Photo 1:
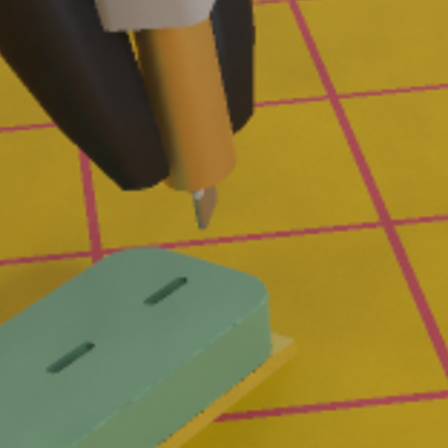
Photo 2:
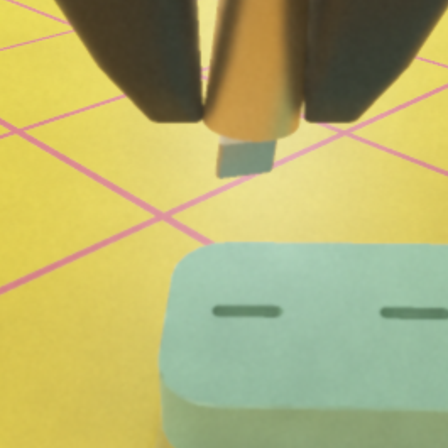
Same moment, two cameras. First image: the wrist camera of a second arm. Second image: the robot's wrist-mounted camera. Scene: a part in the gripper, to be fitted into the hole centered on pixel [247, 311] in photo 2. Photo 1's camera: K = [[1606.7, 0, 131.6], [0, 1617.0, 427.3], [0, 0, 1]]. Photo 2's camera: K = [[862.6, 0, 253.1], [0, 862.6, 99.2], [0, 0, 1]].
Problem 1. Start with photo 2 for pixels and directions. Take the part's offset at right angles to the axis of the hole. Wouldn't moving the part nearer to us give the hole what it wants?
Yes

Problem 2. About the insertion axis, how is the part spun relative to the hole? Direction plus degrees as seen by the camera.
CCW 25°

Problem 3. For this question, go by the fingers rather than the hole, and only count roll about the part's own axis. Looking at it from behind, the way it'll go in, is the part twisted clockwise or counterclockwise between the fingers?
counterclockwise

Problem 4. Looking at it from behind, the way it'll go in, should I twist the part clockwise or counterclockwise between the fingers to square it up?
clockwise

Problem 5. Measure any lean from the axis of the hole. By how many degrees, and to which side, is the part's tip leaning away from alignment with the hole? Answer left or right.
7 degrees, left
